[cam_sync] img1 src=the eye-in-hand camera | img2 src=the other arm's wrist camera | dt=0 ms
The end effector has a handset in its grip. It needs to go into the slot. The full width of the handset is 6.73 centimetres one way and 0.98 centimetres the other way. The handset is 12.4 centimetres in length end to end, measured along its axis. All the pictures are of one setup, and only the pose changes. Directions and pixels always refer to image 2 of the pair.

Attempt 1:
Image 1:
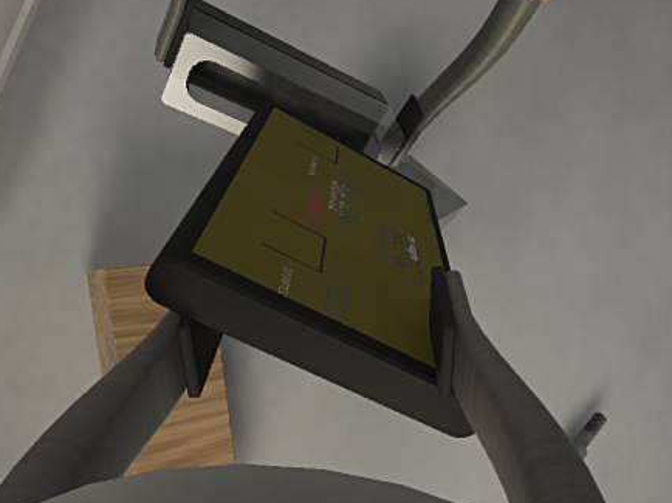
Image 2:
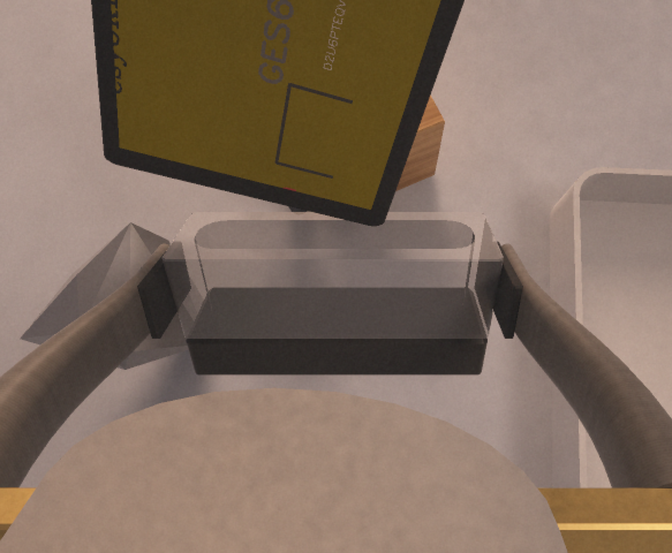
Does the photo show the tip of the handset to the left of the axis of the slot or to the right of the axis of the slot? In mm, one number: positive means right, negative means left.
-19.5
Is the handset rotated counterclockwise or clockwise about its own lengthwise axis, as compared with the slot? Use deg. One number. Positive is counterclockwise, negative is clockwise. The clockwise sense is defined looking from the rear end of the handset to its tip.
0
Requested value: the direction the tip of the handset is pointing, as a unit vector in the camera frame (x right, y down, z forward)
[-0.27, 0.73, 0.63]

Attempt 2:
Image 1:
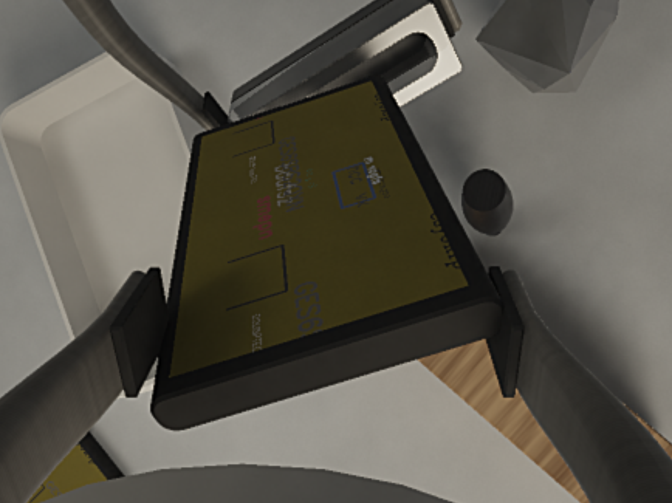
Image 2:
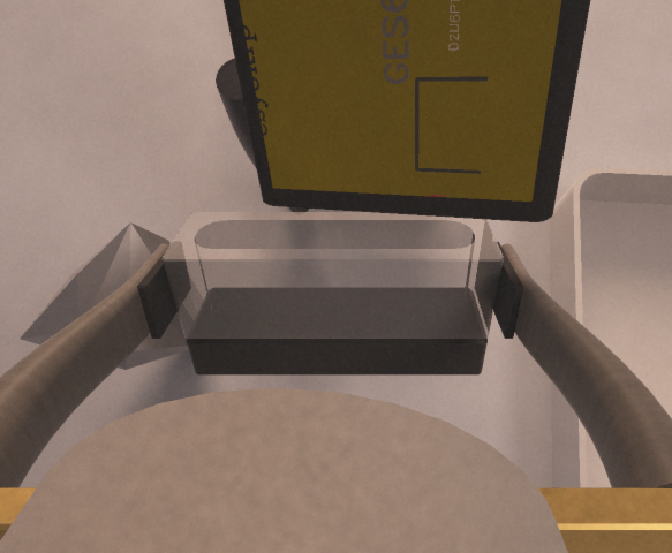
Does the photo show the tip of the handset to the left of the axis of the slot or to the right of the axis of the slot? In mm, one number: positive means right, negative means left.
+15.7
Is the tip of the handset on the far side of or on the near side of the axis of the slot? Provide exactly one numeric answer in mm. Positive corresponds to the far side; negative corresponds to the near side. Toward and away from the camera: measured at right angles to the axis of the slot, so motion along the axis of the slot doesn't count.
-8.4
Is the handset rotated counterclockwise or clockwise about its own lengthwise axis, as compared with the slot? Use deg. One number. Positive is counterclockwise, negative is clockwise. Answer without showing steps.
-14
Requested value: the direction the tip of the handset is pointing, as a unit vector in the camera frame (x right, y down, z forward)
[0.06, 0.82, 0.56]

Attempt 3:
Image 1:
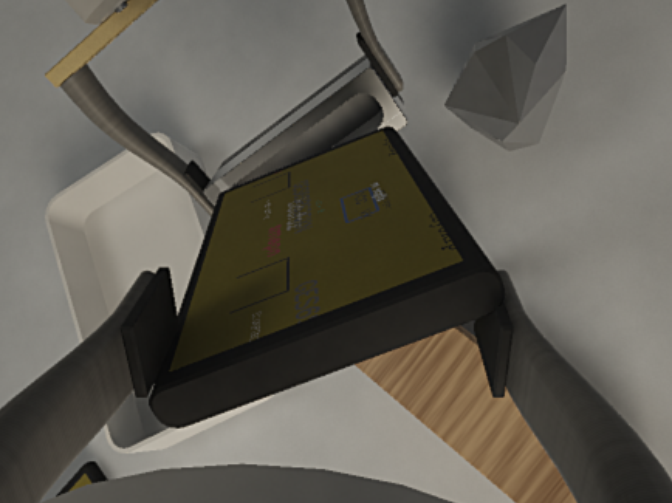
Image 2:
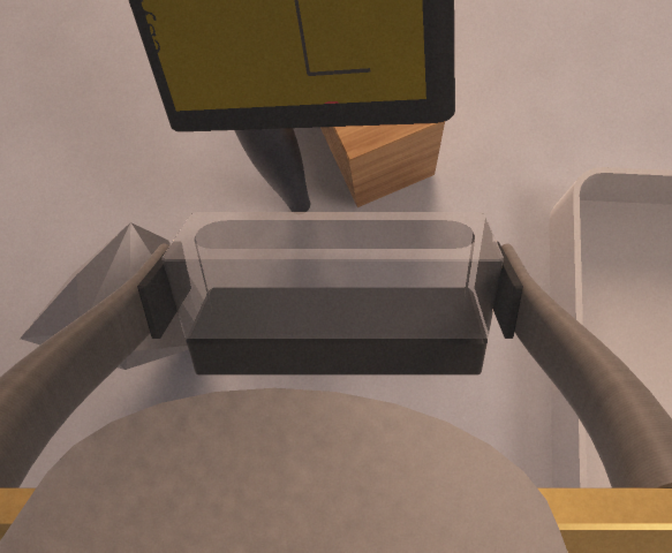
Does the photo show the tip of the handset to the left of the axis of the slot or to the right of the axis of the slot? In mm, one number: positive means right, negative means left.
-5.8
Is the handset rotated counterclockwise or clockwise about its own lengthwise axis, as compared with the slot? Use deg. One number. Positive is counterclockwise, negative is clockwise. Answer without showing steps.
-15
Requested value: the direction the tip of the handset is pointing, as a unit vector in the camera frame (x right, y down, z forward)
[0.11, 0.83, 0.55]

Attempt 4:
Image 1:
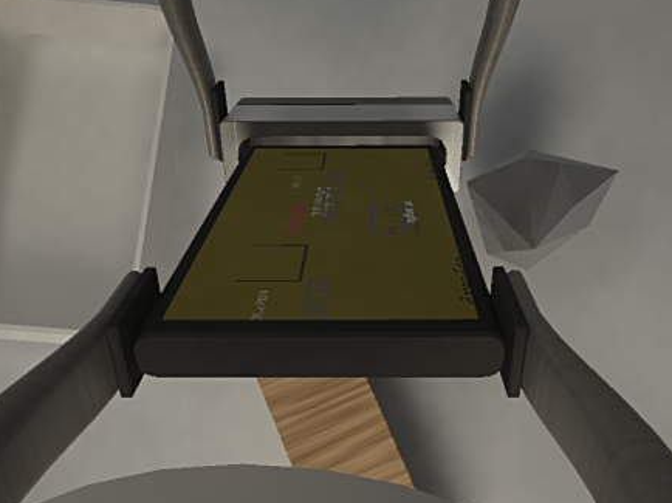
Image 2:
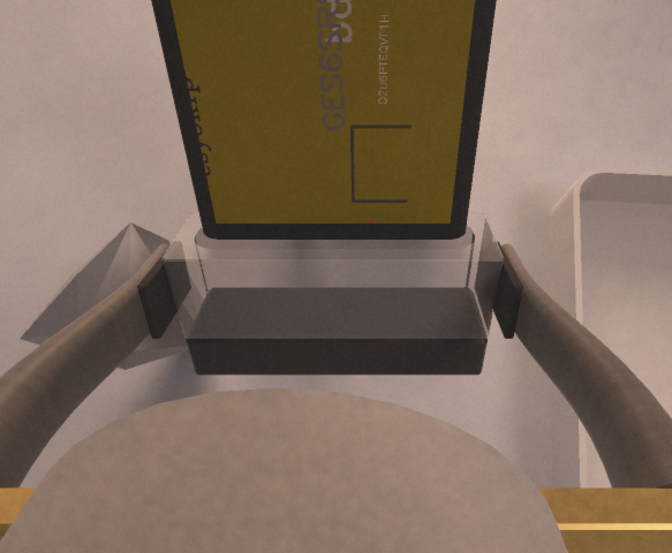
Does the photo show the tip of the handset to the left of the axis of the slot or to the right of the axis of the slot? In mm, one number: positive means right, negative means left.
0.0
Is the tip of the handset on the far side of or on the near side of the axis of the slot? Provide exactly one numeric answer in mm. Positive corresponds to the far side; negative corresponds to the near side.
0.0
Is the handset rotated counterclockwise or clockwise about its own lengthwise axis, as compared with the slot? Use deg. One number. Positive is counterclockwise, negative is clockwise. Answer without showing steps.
0
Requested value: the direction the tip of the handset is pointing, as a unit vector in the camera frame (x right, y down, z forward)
[0.00, 0.82, 0.58]

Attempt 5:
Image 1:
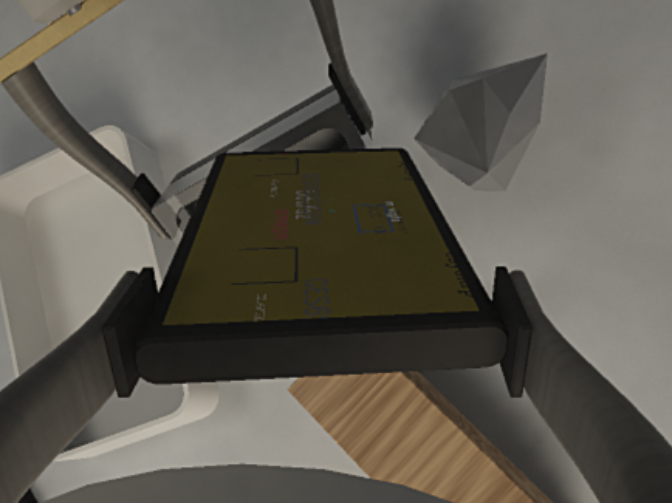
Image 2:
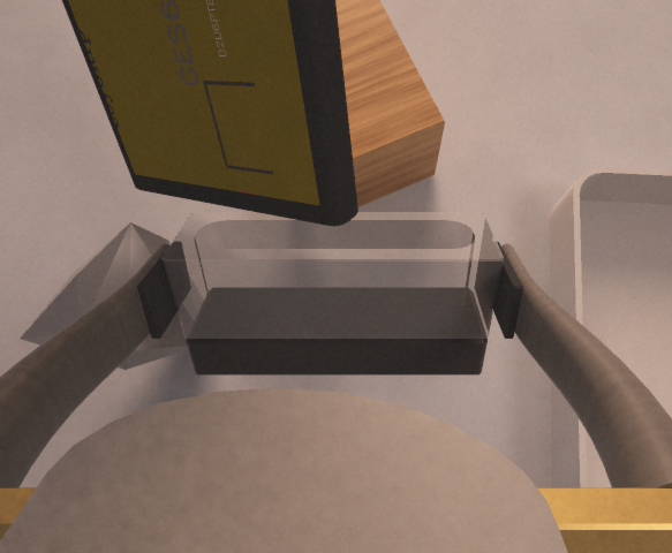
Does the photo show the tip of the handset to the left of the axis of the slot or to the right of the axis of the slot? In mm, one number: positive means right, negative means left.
-23.7
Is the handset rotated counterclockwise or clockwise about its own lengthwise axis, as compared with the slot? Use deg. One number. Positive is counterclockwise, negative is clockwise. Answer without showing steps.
-28
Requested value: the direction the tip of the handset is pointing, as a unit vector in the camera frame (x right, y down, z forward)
[0.09, 0.81, 0.57]
